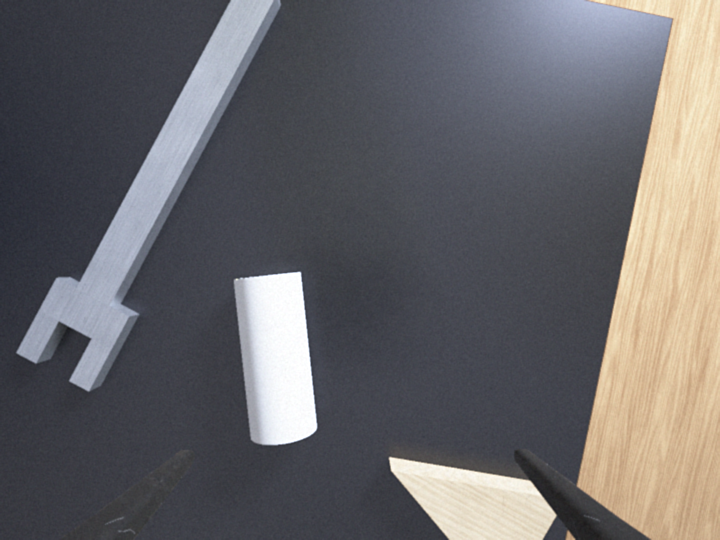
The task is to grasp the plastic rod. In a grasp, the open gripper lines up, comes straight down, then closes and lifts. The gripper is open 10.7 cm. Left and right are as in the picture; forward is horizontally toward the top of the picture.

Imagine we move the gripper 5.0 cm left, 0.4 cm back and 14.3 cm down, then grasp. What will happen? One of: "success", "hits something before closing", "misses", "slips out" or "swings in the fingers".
success
